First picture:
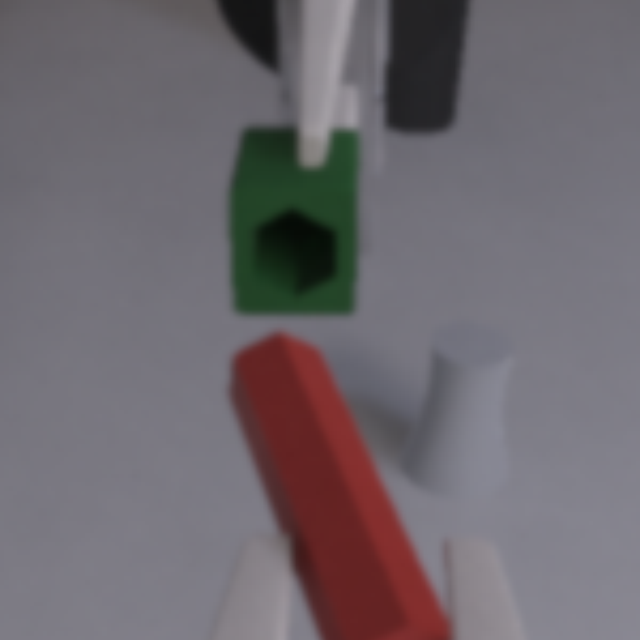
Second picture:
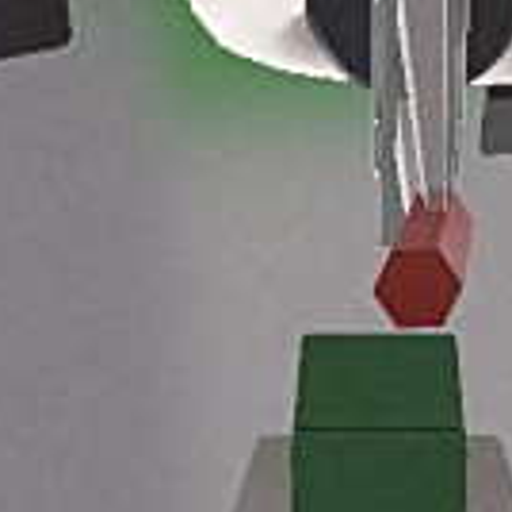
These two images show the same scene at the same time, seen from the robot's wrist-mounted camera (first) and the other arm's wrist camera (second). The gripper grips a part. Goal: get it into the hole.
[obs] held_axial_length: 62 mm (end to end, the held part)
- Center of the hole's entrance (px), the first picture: (293, 253)
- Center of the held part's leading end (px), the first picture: (273, 372)
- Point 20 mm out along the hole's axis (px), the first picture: (286, 311)
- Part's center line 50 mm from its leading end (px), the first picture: (370, 600)
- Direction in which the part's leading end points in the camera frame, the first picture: [-0.29, -0.60, 0.75]
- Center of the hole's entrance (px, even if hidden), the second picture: (378, 391)
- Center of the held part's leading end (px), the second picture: (417, 288)
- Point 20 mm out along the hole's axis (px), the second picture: (378, 320)
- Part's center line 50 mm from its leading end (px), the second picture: (434, 233)
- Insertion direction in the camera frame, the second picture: [0.00, 0.56, -0.83]
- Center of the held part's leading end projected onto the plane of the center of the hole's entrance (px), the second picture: (422, 382)
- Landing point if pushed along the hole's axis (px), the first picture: (284, 288)

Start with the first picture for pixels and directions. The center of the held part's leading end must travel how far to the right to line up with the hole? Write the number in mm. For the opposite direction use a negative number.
0.8

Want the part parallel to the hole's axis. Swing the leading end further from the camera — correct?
Yes

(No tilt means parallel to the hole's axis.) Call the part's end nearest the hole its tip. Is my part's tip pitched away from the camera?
No.

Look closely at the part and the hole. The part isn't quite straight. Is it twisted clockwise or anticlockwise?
clockwise

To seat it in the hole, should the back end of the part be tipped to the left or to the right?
left

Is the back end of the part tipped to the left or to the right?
right

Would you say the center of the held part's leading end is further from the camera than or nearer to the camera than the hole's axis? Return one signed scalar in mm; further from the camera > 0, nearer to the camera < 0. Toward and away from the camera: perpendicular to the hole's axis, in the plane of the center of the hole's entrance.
6.7

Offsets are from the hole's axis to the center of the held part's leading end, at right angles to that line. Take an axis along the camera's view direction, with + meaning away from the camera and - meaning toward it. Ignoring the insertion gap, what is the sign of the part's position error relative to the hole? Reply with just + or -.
+

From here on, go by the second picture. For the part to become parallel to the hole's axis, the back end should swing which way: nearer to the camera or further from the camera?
Nearer

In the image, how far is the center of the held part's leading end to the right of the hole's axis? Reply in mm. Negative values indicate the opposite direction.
6.6

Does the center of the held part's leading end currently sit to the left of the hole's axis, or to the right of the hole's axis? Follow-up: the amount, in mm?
Right, 6.6 mm
